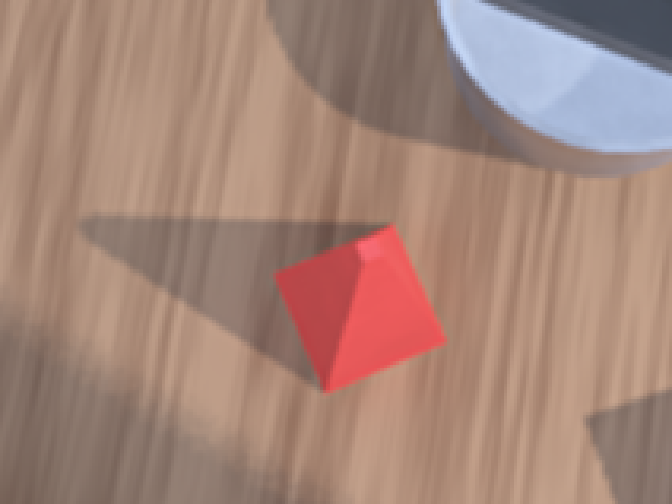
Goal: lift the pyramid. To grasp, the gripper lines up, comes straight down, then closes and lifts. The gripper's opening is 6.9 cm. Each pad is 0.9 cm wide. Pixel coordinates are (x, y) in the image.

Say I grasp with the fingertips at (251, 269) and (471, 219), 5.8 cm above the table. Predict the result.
It's held firmly, and lifts cleanly.
